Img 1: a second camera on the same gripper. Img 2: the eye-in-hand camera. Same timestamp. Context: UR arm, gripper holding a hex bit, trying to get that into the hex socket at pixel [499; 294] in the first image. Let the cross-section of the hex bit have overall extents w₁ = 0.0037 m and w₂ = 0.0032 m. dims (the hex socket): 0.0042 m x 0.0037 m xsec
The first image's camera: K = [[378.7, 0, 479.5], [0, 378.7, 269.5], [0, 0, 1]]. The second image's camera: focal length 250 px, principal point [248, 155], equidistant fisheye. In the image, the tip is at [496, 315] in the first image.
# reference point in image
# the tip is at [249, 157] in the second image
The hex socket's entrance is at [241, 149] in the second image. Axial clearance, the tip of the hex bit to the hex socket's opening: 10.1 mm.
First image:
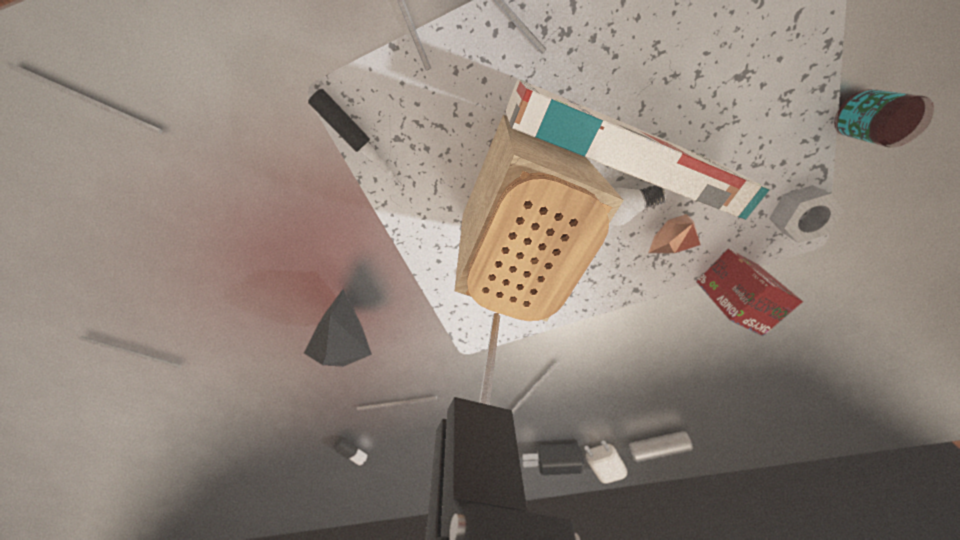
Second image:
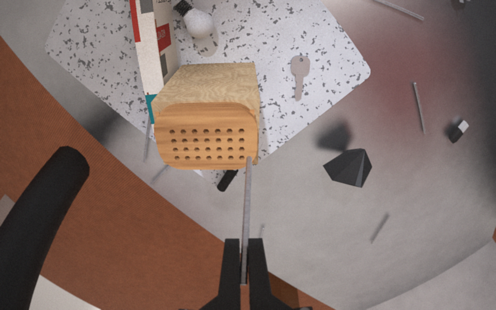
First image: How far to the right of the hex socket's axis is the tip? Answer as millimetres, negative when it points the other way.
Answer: -2.0
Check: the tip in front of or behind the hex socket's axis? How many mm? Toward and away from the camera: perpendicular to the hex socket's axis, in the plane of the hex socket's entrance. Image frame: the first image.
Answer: 4.6 mm behind
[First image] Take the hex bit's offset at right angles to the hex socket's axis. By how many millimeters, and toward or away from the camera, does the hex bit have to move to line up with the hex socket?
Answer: 4.6 mm toward the camera.
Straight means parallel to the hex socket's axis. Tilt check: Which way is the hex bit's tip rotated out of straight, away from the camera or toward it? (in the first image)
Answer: The tip is rotated 6° away from the camera.
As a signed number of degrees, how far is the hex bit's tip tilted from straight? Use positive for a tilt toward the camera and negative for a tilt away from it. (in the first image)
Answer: -6°
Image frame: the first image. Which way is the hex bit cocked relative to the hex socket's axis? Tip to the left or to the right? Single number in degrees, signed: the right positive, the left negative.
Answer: 6
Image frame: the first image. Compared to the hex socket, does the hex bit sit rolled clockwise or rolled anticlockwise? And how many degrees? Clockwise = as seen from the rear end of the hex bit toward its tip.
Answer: Unclear from this view: somewhere between 8 degrees clockwise and 29 degrees anticlockwise. I'd look again from closer, or from another side.
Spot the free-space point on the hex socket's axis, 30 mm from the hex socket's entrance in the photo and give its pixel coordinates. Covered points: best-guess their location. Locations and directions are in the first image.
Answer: [502, 336]
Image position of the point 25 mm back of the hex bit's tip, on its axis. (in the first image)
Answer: [491, 349]
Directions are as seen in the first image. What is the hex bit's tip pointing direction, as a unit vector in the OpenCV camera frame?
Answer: [0.11, -0.44, 0.89]
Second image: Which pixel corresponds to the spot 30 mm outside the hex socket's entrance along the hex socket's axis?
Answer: [241, 177]
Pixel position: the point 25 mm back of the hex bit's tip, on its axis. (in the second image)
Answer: [247, 187]
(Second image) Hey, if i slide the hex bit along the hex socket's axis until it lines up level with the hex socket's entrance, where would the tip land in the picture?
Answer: [248, 149]
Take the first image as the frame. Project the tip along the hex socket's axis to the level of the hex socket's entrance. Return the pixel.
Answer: [495, 302]
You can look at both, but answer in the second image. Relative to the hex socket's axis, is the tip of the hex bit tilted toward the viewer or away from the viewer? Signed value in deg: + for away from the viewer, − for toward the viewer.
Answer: -8
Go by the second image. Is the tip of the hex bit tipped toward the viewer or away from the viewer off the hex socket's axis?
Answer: toward
